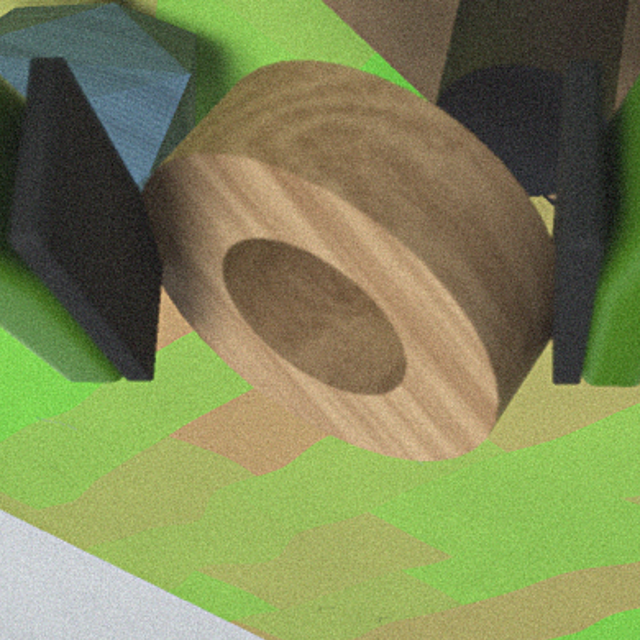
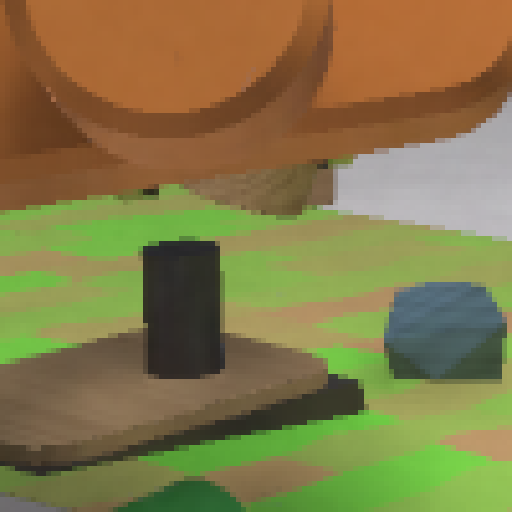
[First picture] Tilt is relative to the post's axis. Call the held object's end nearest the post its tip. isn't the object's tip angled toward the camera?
yes
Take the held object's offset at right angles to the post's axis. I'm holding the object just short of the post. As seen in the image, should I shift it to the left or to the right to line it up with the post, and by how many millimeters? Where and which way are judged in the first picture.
To the right, 9 mm
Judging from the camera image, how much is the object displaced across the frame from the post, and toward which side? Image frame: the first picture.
9 mm toward the left
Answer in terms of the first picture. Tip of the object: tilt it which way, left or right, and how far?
20° to the left
